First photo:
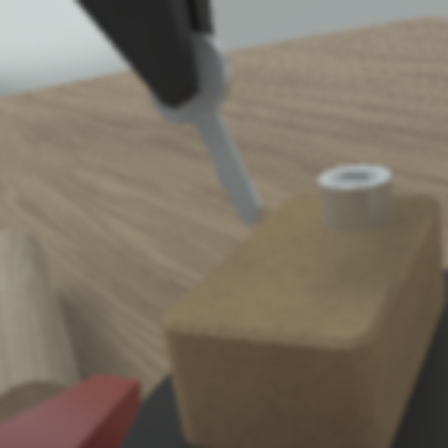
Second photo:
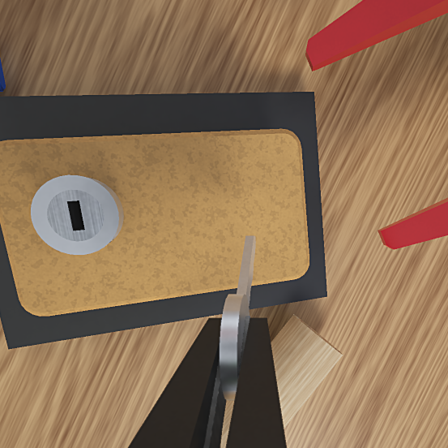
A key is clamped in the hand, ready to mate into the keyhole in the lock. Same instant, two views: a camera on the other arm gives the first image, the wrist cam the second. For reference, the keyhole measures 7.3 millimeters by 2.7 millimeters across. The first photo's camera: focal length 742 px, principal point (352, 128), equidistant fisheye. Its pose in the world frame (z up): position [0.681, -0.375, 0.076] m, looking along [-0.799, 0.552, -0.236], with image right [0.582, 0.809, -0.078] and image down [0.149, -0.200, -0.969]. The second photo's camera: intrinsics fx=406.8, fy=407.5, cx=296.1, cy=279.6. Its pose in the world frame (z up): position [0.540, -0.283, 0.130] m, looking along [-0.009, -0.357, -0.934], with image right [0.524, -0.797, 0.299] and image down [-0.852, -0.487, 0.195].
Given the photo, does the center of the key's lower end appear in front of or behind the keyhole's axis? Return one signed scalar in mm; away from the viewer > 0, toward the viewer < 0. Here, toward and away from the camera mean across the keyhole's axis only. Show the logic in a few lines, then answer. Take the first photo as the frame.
Tip at (254, 224), keyhole at (354, 176)
Gap along the axis ≈ 2.5 mm
Pushed straight in, it lands at (255, 235)
Its miss has a component of 48.7 px toward the viewer
Scale that way ≈ 1.34 px/mm
Offset = 48.7 / 1.34 = 36.3 mm
So: -36.3
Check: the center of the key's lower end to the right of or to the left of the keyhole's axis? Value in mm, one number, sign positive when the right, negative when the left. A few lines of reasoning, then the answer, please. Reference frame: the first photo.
Tip at (254, 224), keyhole at (354, 176)
Gap along the axis ≈ 2.5 mm
Pushed straight in, it lands at (255, 235)
Its miss has a component of 103.8 px to the left
Scale that way ≈ 4.09 px/mm
Offset = 103.8 / 4.09 = 25.4 mm
So: -25.4
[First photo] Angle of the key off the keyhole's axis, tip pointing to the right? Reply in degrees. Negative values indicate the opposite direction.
20
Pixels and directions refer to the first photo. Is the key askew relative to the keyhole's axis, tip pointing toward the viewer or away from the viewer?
Toward
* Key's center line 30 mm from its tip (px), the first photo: (200, 106)
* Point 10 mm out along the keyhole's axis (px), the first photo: (351, 140)
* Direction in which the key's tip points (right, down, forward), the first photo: [0.44, 0.87, -0.22]
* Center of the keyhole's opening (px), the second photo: (76, 215)
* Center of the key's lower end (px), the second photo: (251, 239)
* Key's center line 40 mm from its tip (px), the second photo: (235, 355)
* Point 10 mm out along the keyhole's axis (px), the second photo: (67, 217)
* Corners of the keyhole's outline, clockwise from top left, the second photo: (67, 201), (79, 200), (85, 229), (73, 231)
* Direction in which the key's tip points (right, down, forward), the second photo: [0.00, -0.67, 0.74]
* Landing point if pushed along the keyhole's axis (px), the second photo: (249, 238)
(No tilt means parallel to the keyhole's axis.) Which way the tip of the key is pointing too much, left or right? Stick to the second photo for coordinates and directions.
It points too much to the right.
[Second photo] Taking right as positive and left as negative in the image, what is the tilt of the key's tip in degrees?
15°
